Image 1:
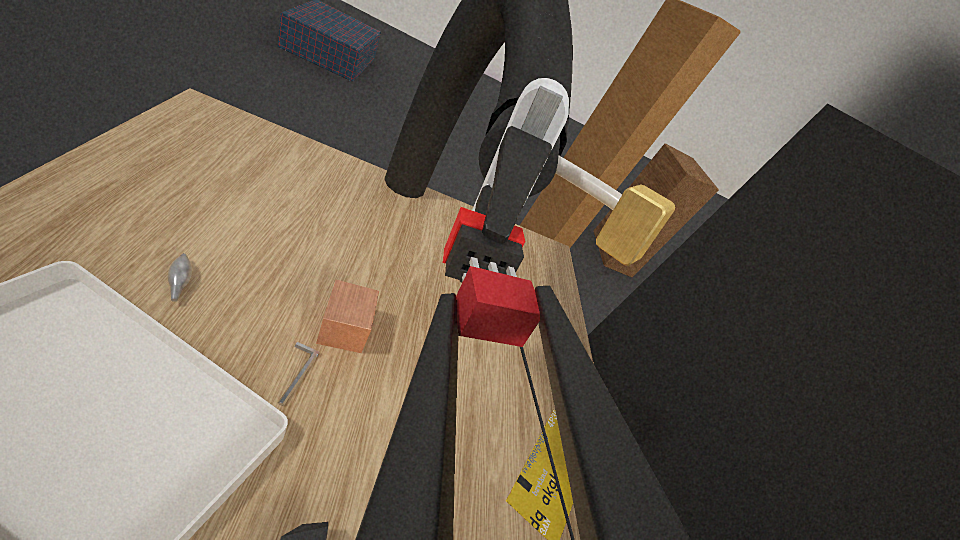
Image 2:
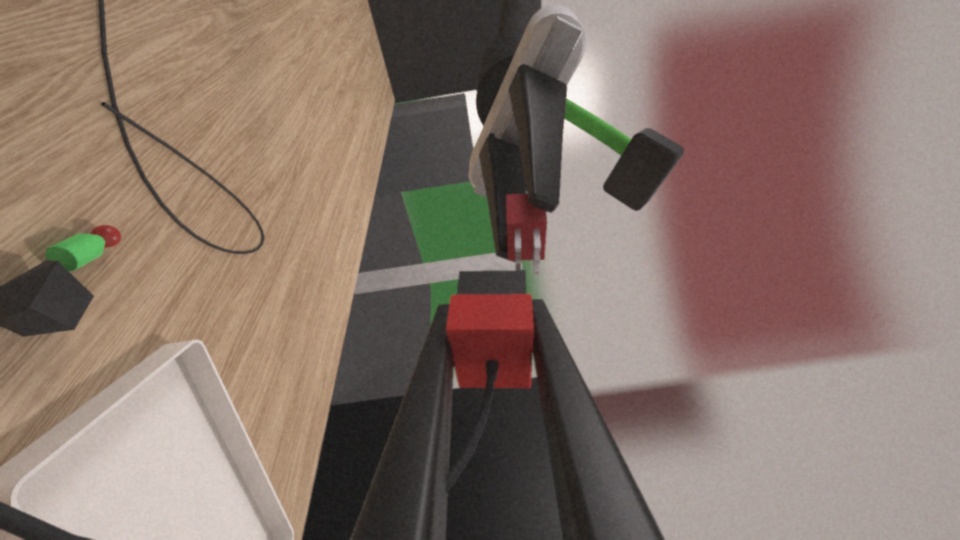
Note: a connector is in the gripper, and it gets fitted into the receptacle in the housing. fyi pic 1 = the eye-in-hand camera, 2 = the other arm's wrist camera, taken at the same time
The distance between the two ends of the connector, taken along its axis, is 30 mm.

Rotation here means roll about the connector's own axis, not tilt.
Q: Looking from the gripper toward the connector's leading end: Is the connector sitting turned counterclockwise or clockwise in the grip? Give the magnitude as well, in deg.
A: 27° clockwise
